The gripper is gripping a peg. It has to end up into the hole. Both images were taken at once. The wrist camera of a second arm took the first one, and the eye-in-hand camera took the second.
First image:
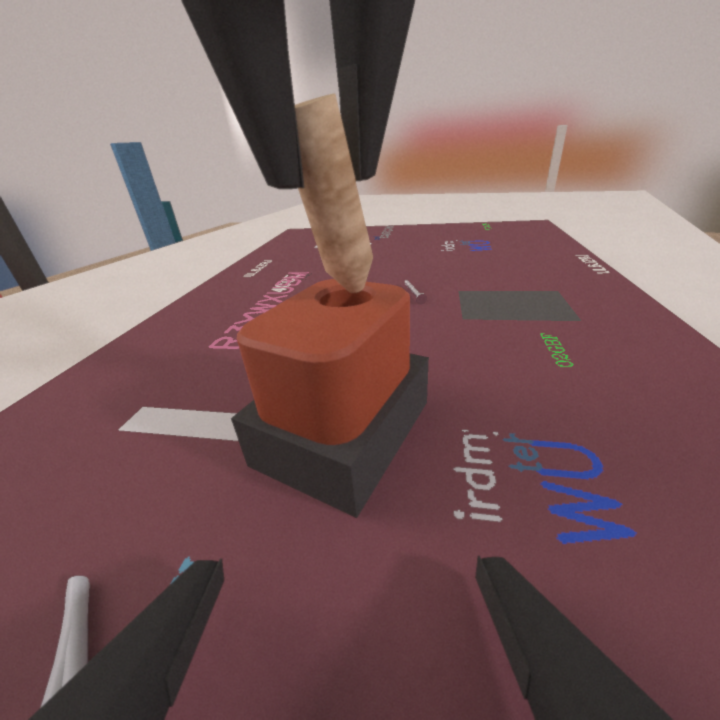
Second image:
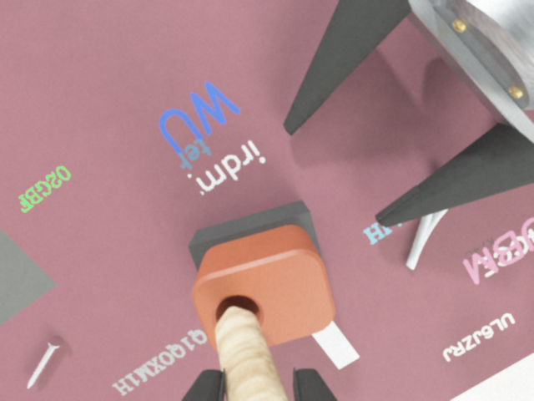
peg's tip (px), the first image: [356, 288]
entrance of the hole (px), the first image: [345, 294]
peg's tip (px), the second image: [232, 313]
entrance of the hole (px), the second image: [237, 317]
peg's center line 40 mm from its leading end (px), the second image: [256, 395]
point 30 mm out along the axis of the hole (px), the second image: [234, 374]
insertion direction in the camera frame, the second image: [-0.05, -0.24, 0.97]
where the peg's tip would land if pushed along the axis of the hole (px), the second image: [233, 309]
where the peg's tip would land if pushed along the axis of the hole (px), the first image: [356, 295]
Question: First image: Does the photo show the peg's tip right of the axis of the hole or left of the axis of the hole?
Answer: right
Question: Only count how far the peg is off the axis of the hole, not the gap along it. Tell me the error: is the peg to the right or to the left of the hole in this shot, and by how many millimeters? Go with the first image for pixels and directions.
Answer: To the right, 4 millimeters
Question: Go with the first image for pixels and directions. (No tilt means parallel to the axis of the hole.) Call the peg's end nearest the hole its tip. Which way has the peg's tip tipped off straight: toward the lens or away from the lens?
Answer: Away from the lens, by 8°.
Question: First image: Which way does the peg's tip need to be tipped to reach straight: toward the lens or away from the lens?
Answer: Toward the lens, by 8°.
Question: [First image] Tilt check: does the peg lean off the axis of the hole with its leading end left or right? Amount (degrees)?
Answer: right, 10°
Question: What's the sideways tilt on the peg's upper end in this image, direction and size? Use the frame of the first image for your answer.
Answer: Left, 10°
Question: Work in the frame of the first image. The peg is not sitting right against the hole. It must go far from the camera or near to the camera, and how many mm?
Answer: Far from the camera, by 2 mm.
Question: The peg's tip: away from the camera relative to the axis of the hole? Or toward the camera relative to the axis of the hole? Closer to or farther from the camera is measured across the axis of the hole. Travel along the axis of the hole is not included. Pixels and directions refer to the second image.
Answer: toward
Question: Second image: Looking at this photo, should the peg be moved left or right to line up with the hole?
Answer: It should be moved right.
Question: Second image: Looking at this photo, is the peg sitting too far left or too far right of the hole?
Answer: It's sitting too far left.
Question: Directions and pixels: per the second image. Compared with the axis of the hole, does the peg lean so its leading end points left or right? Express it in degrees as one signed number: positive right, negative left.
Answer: -13
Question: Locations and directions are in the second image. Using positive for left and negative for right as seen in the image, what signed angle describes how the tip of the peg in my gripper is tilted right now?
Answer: 13°
